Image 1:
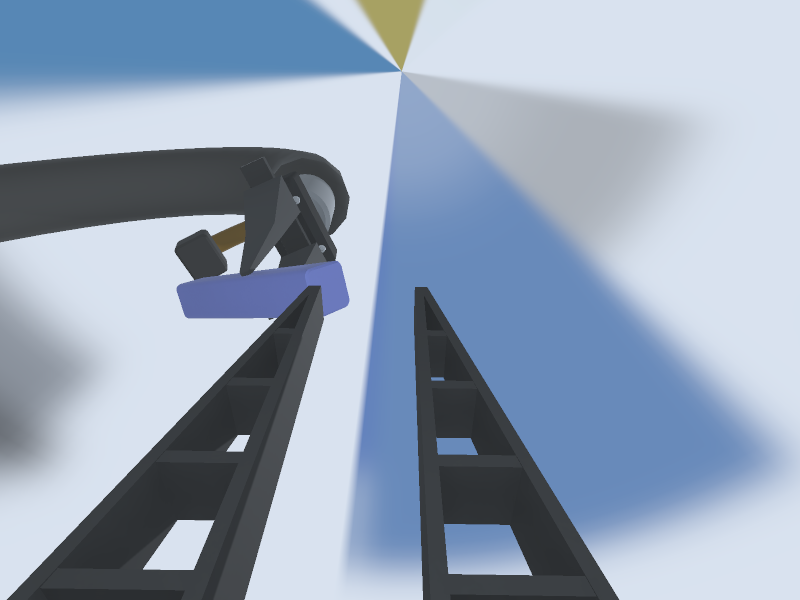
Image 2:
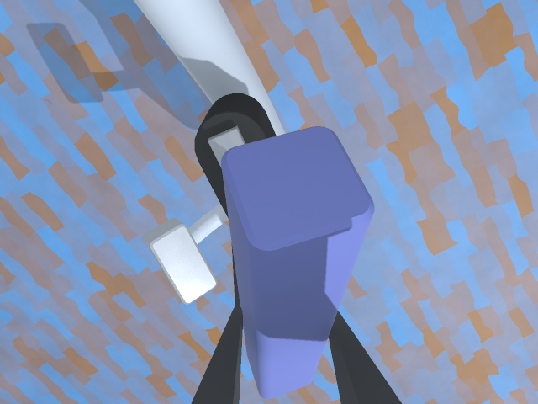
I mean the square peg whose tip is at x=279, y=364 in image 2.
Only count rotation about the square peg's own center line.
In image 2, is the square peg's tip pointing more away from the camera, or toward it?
Away
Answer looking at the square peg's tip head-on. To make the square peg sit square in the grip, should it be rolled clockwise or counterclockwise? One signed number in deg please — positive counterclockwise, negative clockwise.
18
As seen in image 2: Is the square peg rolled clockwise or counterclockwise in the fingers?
Counterclockwise
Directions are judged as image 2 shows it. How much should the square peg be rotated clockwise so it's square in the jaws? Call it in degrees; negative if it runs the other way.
18
